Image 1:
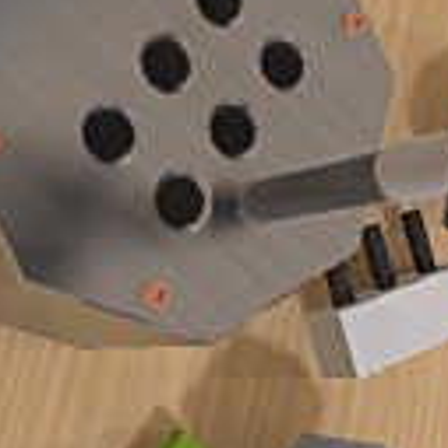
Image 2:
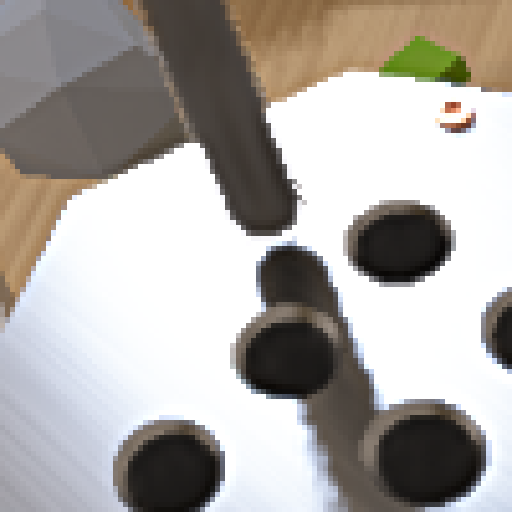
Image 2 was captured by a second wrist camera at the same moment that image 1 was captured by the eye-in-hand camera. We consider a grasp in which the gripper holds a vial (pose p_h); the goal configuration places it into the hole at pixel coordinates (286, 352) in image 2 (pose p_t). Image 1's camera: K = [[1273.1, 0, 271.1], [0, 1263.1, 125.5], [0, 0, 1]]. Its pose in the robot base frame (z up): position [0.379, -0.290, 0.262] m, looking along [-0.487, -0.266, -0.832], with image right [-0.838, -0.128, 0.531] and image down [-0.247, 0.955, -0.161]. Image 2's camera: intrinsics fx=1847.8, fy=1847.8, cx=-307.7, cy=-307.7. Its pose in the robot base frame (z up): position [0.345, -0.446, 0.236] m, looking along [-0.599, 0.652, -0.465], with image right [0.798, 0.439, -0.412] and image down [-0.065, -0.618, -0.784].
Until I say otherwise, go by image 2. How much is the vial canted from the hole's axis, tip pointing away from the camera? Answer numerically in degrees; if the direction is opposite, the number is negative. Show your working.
If it were straight, the vial would be seen about 41° from end-on
It's seen about 41° from end-on
Its rear end leans 41 - 41 = 0°
Final answer: 0
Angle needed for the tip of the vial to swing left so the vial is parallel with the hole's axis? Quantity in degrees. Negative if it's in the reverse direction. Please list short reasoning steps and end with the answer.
Tip at [268, 218]
20 mm back along its center line: [213, 80]
If it were straight, that would be at [211, 80]
The difference has a component of 1.1 px right
At about 10.78 px/mm, that's 1.1 / 10.78 = 0.1 mm
Its rear end leans asin(0.1 / 20) = 0° that way
Final answer: 0
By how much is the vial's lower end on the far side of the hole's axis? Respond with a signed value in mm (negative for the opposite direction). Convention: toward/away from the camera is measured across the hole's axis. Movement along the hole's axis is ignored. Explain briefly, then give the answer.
Image 2: tip at [268, 218], hole at [286, 352]
Image 1: tip at [256, 203], hole at [236, 129]
Let g be the gap along the axis, d the offset away from image 2's camera, and s the offset to the right in image 2
s ≈ 3.3 mm
In image 2 it looks 12.0 mm out along the axis: 0.61 g + 0.79 d - 0.01 s = 12.0
In image 1 it looks 12.5 mm across the axis (down is positive): 1.0 d + 0.04 s = 12.5
Solving: g = 3.7 mm, d = 12.4 mm
Final answer: 12.4
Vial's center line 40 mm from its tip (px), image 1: [408, 170]
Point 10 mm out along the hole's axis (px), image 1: [268, 119]
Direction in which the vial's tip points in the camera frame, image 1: [-0.53, 0.16, 0.84]
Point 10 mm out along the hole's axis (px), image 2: [257, 285]
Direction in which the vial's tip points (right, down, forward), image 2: [0.41, 0.78, 0.47]
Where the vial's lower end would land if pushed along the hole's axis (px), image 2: [278, 242]
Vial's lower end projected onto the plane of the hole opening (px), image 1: [245, 205]
